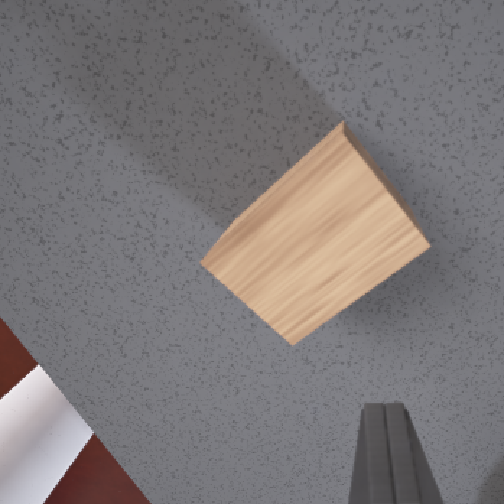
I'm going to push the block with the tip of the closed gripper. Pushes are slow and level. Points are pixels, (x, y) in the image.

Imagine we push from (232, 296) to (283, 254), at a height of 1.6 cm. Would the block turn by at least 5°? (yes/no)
no
